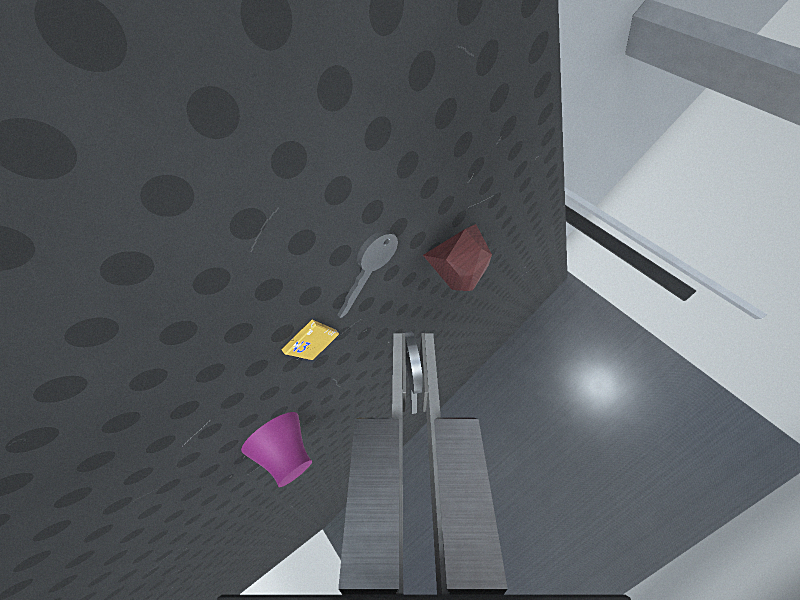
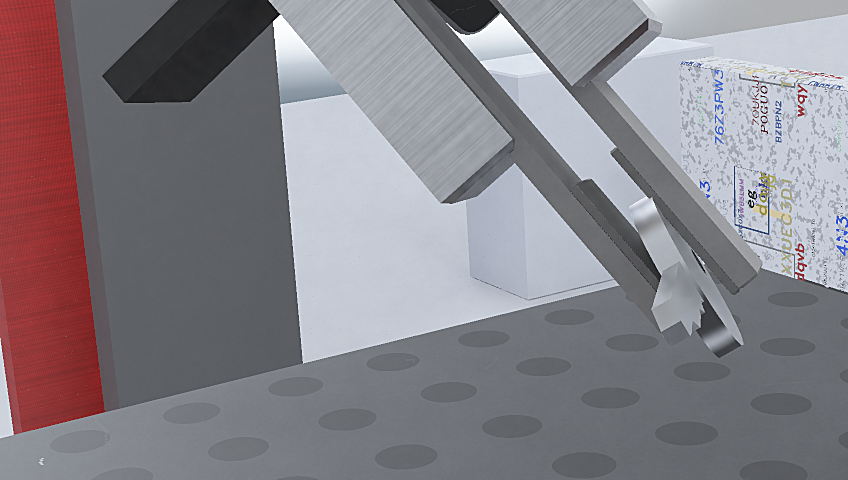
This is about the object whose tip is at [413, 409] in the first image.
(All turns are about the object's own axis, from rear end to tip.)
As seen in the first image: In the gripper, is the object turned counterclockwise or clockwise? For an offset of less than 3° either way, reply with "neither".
counterclockwise
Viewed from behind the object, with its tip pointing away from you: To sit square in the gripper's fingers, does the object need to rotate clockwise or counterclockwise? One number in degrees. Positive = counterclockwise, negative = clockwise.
-10
